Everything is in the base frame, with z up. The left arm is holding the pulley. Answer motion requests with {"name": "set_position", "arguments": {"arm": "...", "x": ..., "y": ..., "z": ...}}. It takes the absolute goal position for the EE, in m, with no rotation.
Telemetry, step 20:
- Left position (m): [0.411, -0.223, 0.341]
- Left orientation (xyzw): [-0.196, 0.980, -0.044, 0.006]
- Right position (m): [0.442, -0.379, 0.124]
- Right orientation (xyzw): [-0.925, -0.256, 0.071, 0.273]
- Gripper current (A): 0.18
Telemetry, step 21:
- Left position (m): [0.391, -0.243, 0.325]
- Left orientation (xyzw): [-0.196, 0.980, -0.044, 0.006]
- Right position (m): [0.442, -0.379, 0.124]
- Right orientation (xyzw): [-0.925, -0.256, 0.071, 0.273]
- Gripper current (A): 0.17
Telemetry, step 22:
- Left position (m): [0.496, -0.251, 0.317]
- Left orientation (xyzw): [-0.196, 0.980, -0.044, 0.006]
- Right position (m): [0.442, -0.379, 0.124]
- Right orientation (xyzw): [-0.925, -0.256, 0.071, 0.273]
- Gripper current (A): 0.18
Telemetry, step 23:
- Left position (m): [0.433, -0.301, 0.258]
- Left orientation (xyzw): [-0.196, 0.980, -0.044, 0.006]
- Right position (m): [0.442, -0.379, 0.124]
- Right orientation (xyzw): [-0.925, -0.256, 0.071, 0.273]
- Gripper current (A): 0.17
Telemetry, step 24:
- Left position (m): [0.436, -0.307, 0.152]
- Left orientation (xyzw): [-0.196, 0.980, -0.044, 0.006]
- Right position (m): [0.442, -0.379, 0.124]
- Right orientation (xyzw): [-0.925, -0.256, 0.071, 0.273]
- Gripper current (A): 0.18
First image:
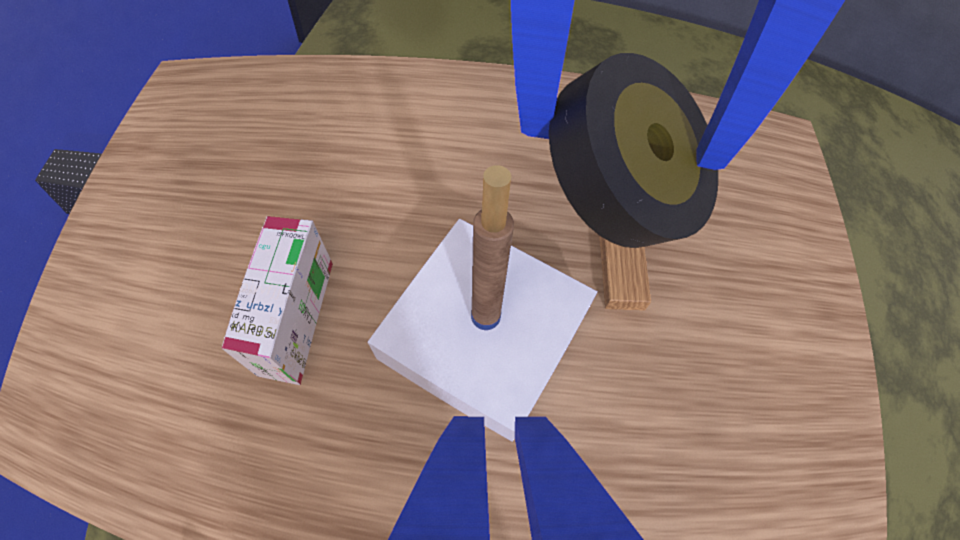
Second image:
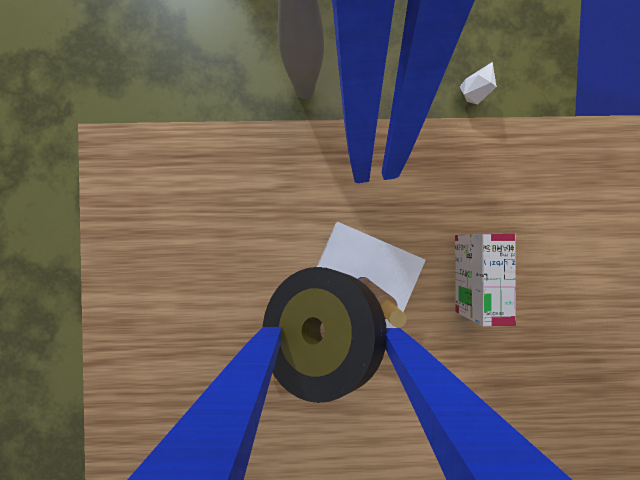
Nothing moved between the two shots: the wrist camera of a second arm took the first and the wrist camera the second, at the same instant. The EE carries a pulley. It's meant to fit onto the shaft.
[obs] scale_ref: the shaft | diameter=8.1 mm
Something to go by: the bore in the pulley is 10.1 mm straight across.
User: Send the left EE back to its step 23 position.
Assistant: {"name": "set_position", "arguments": {"arm": "left", "x": 0.433, "y": -0.301, "z": 0.258}}
